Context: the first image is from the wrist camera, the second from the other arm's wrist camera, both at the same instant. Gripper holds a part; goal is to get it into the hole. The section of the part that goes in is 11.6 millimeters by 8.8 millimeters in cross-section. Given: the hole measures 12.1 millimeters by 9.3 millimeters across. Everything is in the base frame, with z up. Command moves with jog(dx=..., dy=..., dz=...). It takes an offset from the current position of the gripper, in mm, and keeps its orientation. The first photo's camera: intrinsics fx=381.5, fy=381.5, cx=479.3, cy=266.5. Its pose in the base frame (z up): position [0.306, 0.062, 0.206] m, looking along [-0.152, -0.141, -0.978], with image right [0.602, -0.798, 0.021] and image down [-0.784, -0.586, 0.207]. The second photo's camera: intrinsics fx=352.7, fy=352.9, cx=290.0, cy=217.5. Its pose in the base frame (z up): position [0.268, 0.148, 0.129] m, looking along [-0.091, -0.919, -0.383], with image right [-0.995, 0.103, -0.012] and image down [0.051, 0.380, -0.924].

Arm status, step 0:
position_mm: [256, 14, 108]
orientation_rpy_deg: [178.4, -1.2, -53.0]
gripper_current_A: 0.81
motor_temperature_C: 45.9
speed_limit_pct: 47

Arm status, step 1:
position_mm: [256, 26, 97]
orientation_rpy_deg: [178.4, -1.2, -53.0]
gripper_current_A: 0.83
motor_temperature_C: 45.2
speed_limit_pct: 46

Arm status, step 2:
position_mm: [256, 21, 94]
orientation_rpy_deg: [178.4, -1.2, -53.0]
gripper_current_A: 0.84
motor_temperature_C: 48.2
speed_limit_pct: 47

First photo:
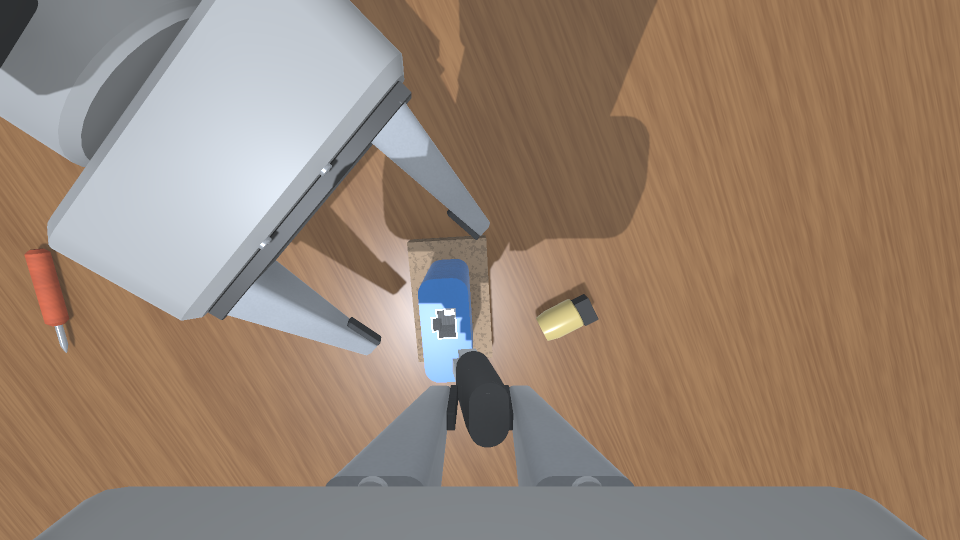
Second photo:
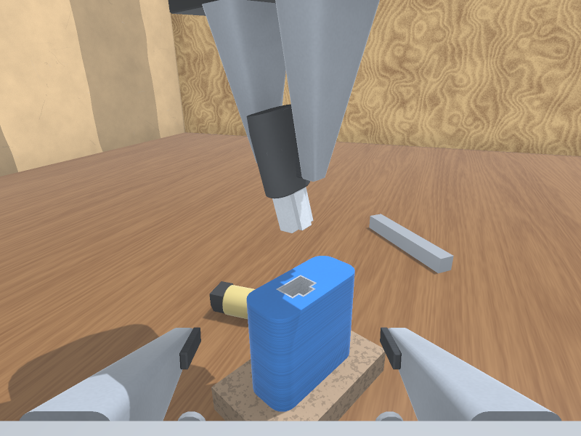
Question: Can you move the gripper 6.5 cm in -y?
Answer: jog(dx=0, dy=-65, dz=0)
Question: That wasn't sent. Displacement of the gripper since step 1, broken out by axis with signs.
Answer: [0, -5, -3]
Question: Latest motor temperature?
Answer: 48.2 C
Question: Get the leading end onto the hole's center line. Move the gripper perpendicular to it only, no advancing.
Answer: jog(dx=2, dy=12, dz=0)
